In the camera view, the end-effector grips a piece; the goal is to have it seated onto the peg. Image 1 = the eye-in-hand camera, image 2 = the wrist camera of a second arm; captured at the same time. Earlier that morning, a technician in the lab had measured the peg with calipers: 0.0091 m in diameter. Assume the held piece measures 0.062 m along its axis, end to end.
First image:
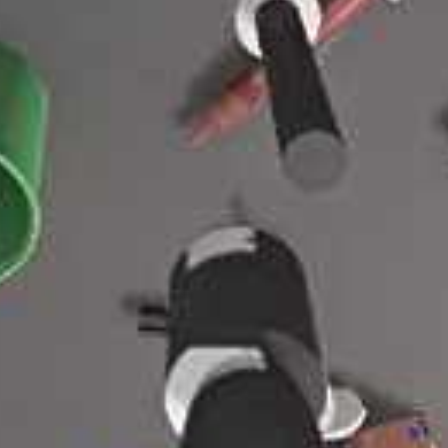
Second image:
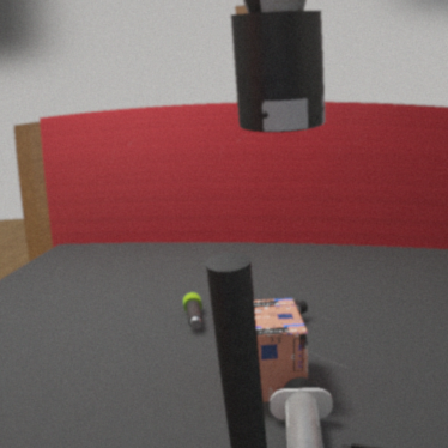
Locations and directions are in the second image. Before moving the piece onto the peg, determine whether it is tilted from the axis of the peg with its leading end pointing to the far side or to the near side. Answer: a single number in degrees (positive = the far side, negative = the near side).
0.0
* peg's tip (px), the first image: [315, 162]
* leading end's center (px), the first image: [237, 287]
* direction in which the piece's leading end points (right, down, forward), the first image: [-0.07, -0.44, 0.89]
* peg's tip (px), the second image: [228, 261]
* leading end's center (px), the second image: [282, 123]
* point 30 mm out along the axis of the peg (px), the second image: [213, 112]
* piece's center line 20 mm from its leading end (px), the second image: [276, 16]
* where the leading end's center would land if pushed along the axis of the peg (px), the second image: [289, 256]
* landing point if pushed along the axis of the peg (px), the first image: [229, 187]
